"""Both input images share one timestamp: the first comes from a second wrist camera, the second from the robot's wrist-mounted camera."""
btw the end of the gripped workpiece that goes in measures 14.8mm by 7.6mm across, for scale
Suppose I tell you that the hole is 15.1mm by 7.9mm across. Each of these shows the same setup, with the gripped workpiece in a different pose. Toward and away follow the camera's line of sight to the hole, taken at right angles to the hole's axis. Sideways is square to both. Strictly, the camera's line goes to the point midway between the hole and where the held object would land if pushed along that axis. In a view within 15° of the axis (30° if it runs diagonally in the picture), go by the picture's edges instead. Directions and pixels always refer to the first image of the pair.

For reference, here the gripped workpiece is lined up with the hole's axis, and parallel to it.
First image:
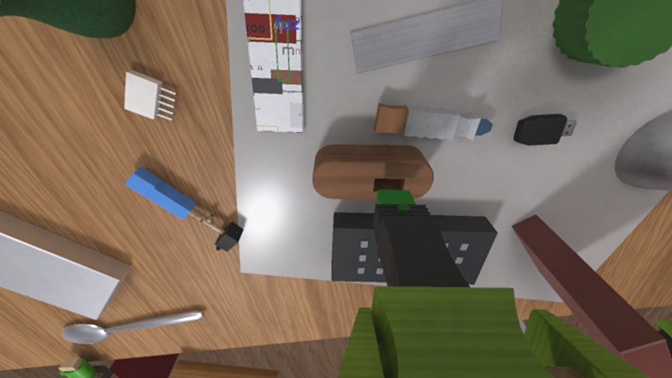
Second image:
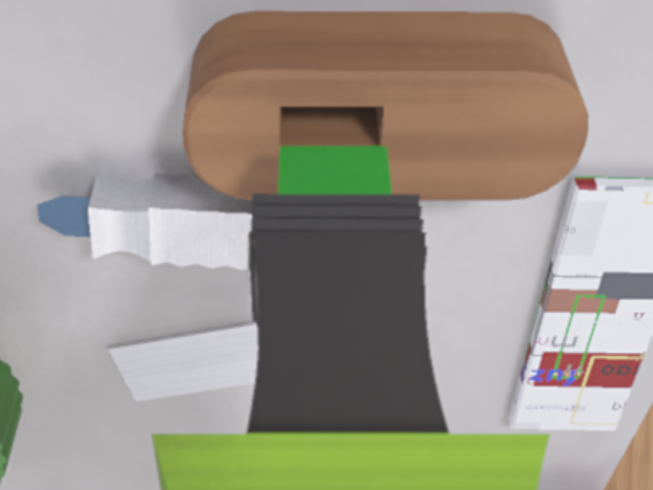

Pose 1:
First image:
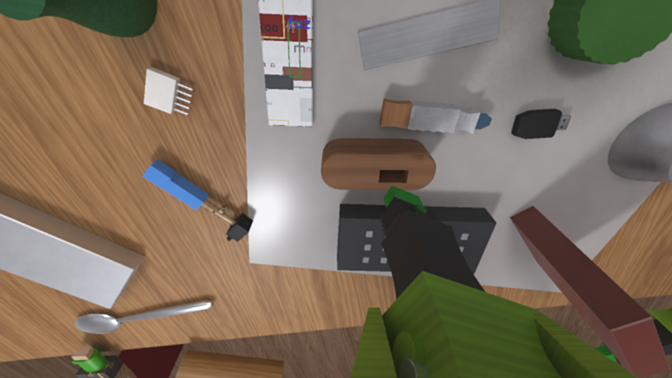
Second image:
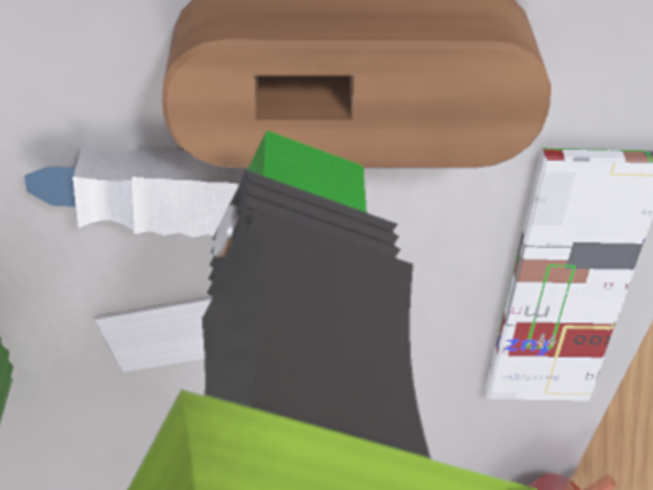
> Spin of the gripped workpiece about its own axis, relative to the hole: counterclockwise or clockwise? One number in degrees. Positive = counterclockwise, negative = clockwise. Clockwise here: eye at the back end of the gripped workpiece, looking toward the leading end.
-24
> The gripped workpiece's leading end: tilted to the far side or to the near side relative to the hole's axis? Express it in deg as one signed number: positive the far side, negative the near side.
0
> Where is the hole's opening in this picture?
(393, 176)
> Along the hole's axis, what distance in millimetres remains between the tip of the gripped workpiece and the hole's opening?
18.1 mm

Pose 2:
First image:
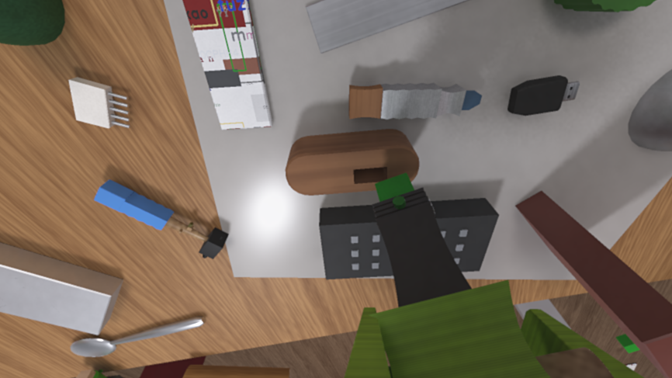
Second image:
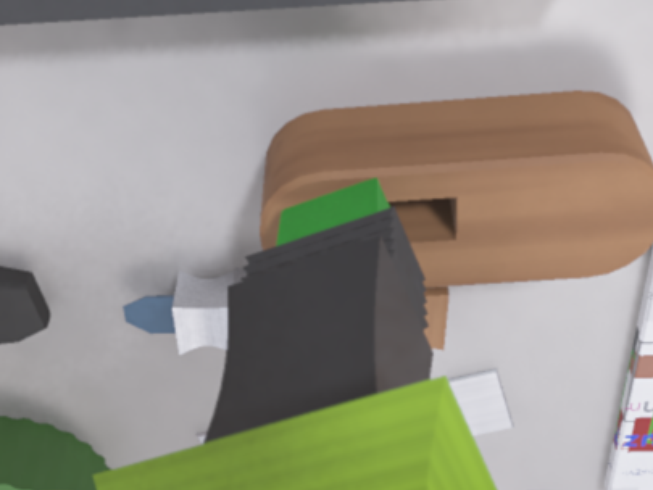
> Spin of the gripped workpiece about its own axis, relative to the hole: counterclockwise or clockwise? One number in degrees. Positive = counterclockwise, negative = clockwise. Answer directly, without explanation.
18
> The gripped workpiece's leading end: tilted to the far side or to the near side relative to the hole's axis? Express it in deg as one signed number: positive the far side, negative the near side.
-6
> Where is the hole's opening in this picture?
(370, 175)
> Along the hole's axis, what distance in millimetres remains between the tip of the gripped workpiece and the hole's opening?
2.1 mm

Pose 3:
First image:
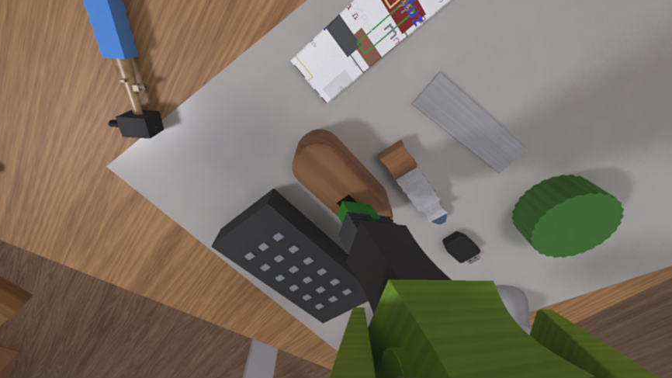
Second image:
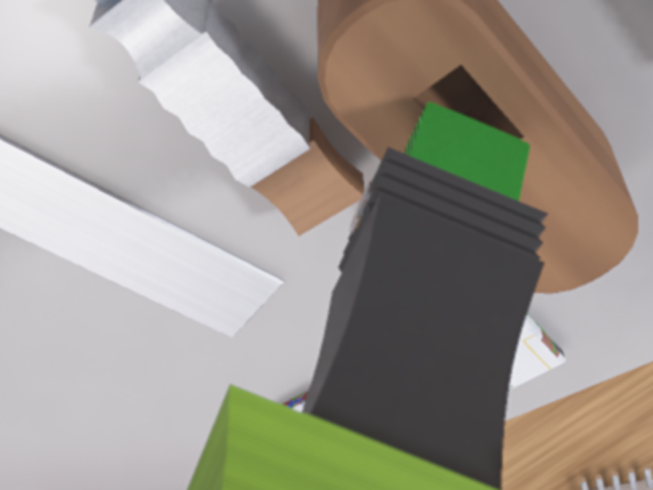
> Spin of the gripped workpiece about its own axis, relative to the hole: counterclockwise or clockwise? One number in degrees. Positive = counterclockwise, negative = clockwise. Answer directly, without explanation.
32
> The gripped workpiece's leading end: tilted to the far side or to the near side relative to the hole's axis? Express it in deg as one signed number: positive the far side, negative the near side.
4
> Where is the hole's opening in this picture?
(352, 208)
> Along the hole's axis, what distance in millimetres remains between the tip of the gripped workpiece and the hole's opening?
3.0 mm
